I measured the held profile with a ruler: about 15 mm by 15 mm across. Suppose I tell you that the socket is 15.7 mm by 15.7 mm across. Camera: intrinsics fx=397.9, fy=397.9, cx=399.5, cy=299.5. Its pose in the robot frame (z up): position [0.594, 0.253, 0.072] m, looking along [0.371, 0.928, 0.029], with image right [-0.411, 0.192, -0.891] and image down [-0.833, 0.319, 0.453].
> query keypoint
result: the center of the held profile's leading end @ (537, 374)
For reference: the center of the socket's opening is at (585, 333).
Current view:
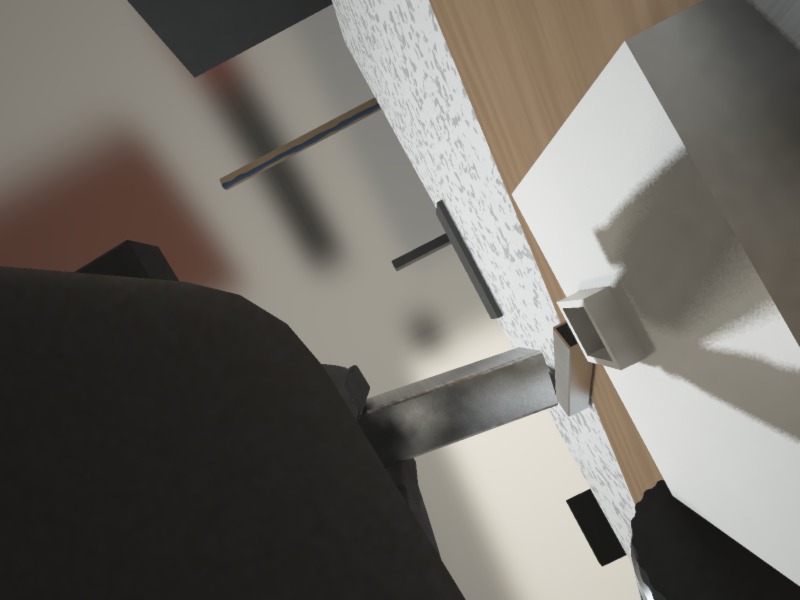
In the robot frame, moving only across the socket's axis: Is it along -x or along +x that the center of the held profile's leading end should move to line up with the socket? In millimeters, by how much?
3.9 mm +x

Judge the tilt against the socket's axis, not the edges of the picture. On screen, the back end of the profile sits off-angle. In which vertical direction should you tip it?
Down

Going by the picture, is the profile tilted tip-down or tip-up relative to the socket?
tip-down
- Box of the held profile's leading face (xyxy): [517, 346, 559, 406]

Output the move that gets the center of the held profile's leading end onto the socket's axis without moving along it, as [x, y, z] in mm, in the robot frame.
[3.9, -2.0, 0.0]
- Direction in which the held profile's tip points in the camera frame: [0.95, -0.29, 0.14]
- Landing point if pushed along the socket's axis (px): (592, 347)

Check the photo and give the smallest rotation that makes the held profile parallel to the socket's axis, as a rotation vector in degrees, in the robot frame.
[-12, -6, 0]
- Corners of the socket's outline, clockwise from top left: (562, 308), (583, 307), (613, 361), (587, 355)

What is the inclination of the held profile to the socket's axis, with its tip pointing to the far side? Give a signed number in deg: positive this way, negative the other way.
12
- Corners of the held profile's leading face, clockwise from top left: (517, 346), (542, 350), (559, 406), (532, 395)

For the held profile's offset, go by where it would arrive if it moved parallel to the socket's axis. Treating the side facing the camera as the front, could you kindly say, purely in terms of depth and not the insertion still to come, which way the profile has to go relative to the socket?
Toward the front

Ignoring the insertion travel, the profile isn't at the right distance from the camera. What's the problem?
It's too far from the camera.
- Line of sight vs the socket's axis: 72°

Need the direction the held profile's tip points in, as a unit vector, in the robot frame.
[-0.10, 0.22, -0.97]
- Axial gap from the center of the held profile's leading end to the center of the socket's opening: 17.0 mm

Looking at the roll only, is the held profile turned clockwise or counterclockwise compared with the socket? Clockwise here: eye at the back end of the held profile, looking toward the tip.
Clockwise

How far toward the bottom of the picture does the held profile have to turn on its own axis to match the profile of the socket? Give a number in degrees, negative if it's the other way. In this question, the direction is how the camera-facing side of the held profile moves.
-4

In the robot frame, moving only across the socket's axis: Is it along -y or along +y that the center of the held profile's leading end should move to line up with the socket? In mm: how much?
2.0 mm -y
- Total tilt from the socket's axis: 14°
